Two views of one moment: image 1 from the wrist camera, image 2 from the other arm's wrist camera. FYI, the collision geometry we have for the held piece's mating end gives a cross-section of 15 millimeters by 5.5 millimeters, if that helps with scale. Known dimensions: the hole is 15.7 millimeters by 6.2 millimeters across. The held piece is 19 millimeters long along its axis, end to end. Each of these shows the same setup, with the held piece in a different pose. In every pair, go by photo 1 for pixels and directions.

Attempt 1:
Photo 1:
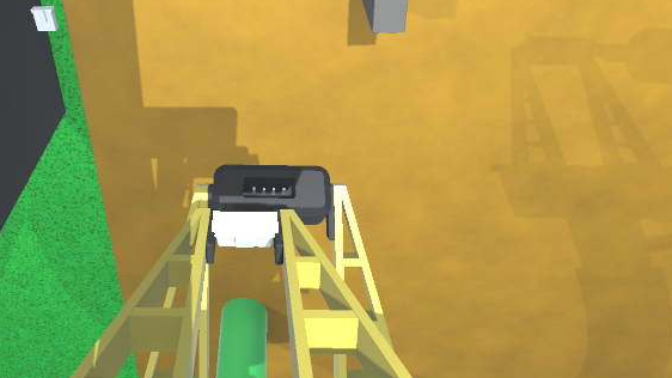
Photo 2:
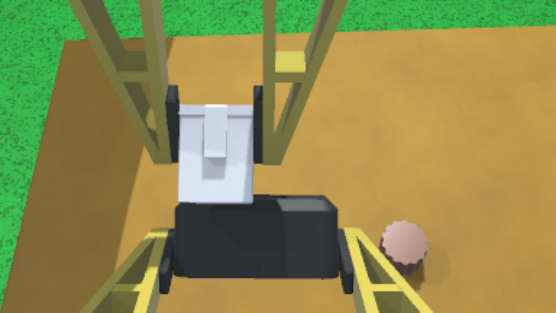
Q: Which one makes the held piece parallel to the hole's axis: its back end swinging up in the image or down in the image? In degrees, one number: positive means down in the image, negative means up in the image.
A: 0
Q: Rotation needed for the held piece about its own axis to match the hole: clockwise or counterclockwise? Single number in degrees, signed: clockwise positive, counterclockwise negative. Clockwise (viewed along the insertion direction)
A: 0

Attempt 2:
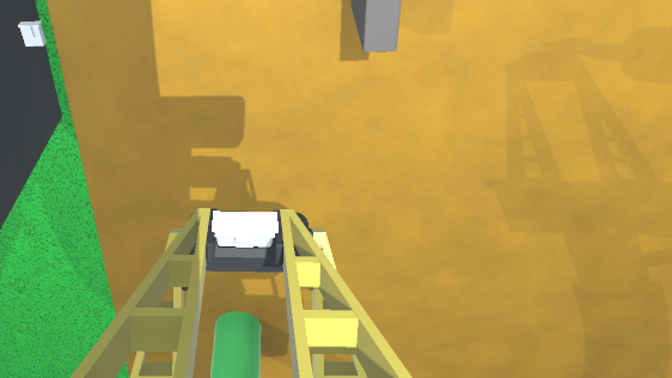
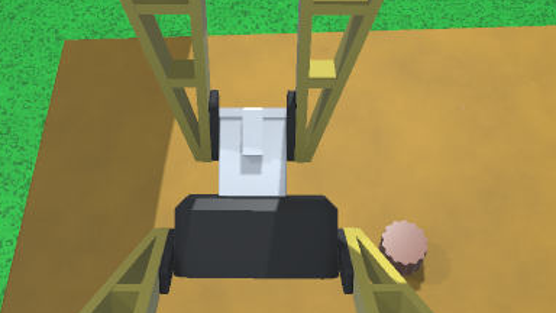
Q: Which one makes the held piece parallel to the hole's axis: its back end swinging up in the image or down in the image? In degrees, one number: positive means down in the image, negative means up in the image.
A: 0
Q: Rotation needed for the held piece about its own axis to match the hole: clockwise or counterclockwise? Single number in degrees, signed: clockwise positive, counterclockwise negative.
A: 0

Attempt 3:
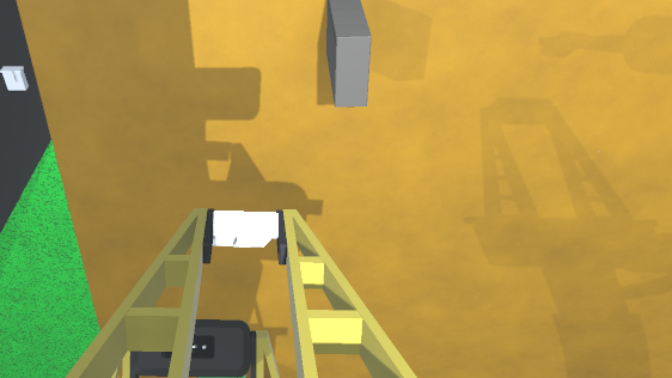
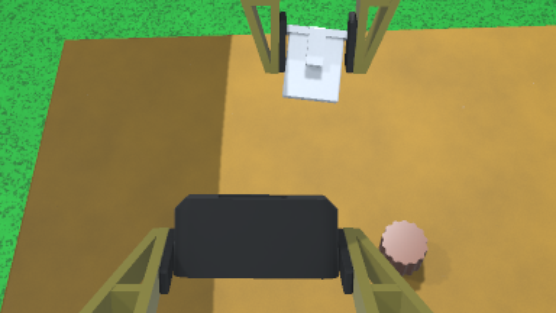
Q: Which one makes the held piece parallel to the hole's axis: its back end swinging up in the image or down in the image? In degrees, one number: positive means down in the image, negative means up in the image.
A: 0
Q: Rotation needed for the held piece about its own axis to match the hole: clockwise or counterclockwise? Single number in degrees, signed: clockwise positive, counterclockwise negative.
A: 0

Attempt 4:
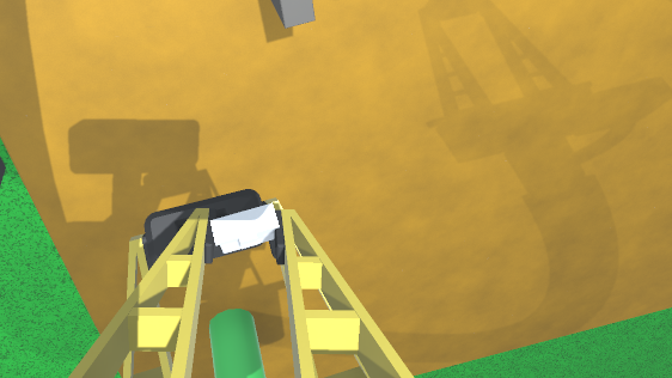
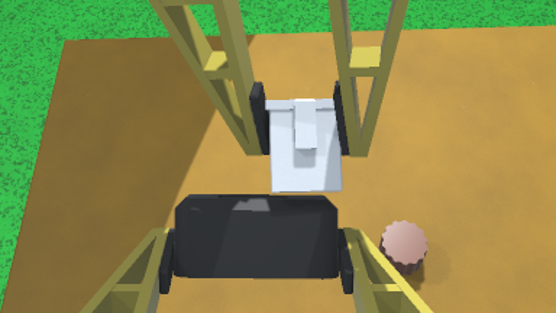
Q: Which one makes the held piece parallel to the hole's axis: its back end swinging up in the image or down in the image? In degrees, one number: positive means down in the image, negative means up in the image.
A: +1
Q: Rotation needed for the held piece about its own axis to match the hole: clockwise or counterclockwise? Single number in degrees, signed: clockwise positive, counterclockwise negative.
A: +1
